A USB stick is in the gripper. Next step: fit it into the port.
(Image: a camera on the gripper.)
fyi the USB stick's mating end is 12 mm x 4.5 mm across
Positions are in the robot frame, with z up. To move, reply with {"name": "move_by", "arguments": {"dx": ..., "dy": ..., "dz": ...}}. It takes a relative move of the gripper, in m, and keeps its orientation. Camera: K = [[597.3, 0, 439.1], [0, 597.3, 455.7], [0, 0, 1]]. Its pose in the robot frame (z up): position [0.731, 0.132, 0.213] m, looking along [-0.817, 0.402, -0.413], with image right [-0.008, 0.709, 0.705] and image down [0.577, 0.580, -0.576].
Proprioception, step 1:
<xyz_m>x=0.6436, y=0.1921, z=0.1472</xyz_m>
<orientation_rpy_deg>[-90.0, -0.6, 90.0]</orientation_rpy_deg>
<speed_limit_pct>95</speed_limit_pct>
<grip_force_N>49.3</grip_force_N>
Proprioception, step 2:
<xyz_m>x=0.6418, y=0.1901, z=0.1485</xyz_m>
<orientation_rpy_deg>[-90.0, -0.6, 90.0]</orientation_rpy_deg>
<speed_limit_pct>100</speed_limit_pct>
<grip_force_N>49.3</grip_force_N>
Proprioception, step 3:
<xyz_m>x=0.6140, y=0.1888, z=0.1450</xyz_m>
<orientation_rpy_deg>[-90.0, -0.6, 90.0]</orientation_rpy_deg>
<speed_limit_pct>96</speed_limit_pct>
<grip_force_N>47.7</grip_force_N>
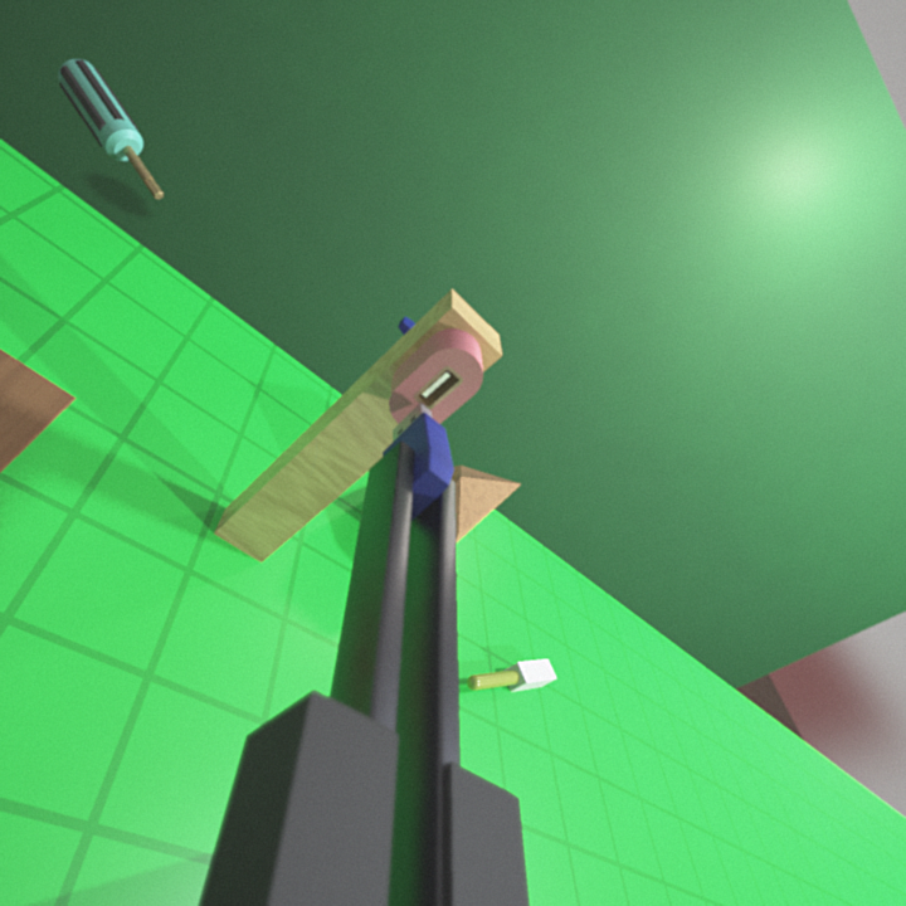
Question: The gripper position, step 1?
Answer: x=0.6436, y=0.1921, z=0.1472
